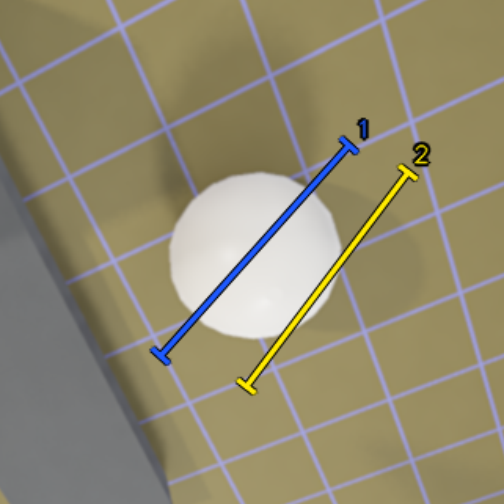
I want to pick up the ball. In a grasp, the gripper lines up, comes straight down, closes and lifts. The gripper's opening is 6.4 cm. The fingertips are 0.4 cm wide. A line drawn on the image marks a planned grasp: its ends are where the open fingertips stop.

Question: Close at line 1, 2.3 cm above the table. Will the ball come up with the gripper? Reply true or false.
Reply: true
